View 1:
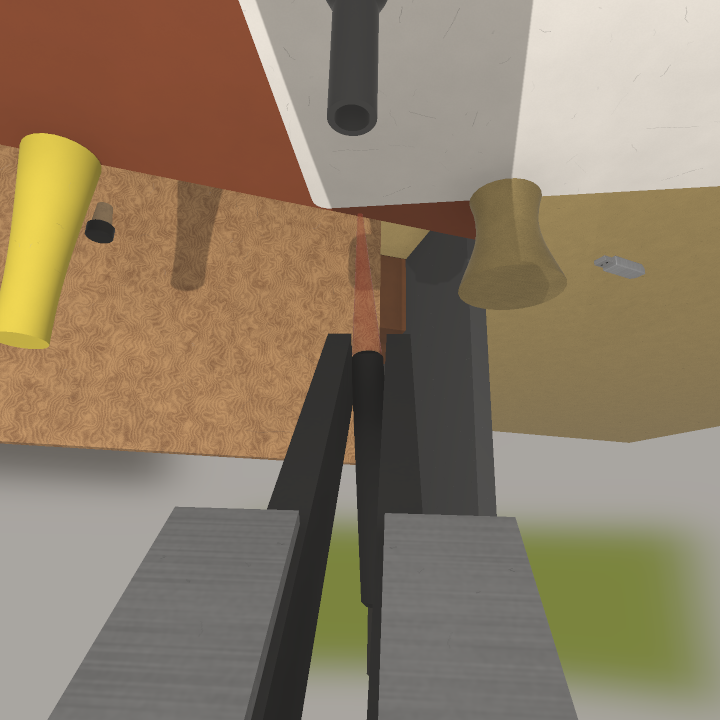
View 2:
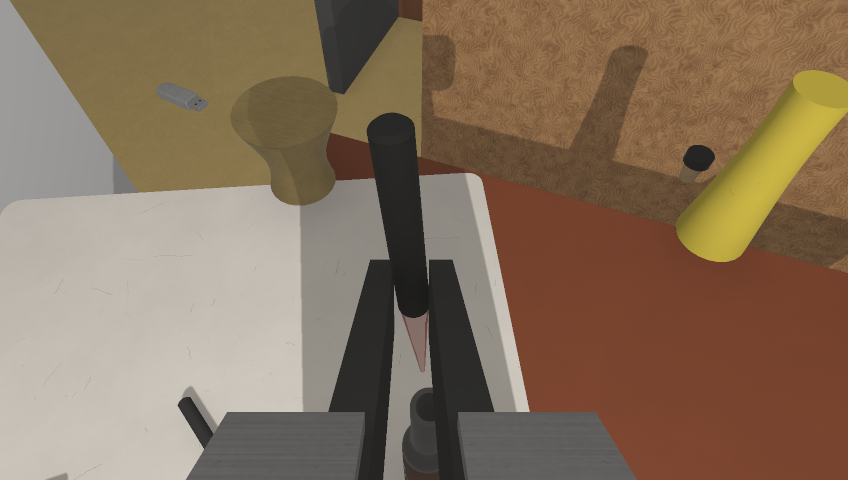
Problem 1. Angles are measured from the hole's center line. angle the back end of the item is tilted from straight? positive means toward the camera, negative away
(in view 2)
-2.5°
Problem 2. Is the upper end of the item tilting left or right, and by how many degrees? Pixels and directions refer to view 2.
Left, 3.9 degrees
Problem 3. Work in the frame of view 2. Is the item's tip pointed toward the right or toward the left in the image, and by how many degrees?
Toward the right, 3.9°
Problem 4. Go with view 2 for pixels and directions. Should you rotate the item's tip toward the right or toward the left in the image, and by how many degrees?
Toward the left, 3.9°
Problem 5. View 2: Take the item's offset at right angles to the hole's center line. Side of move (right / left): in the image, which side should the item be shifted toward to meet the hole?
Right
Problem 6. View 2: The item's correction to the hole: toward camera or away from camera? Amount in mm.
Toward camera, 1.7 mm.
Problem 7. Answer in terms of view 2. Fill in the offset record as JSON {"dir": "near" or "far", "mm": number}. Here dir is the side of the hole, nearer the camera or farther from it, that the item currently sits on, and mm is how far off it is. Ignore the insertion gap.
{"dir": "far", "mm": 1.7}
